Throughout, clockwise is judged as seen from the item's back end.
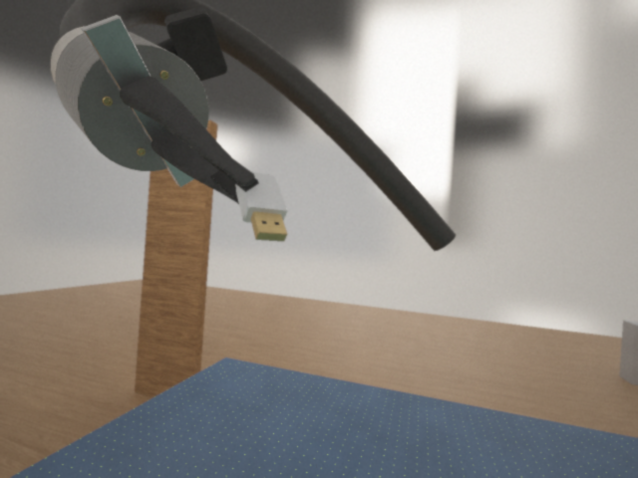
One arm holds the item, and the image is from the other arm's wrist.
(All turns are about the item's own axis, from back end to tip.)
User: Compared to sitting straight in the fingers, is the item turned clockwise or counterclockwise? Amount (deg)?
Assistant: counterclockwise, 32°
